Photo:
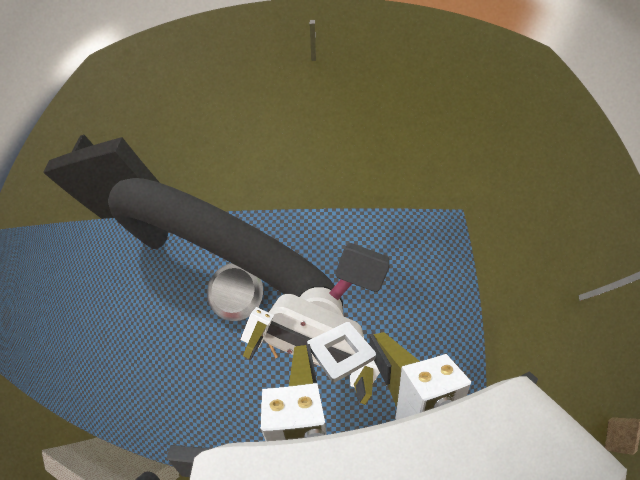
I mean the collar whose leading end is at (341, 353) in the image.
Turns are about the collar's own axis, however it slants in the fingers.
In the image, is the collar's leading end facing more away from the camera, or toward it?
away
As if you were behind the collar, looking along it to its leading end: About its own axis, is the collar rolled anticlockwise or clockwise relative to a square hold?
anticlockwise
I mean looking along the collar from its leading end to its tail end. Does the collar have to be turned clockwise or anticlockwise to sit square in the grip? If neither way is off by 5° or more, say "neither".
anticlockwise
